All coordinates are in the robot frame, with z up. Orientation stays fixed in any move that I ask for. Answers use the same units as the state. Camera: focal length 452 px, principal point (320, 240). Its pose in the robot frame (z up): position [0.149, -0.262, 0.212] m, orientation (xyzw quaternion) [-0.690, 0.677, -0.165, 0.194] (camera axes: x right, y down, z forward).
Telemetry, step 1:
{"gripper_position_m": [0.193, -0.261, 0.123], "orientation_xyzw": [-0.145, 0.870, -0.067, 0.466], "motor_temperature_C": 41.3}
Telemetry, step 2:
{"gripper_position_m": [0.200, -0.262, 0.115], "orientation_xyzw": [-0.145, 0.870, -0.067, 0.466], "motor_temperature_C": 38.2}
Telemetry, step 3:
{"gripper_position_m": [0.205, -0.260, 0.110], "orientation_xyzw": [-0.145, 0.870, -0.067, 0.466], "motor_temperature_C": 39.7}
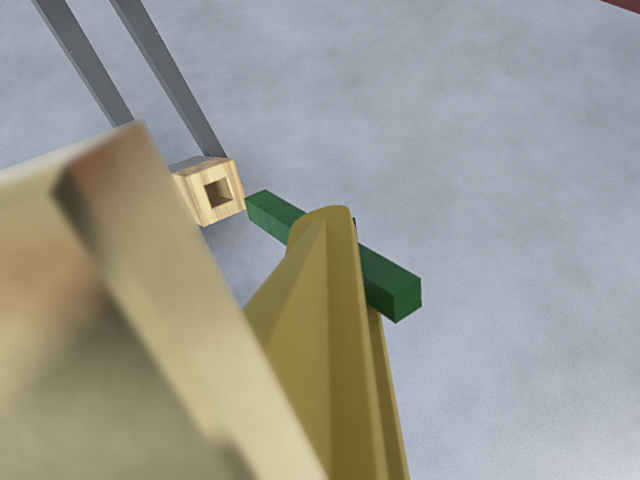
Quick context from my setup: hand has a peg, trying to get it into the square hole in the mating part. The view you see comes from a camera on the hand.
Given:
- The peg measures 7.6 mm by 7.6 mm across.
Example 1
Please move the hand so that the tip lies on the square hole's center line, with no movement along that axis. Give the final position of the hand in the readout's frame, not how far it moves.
[0.204, -0.254, 0.115]
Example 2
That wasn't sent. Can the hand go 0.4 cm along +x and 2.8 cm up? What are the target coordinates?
[0.209, -0.260, 0.138]
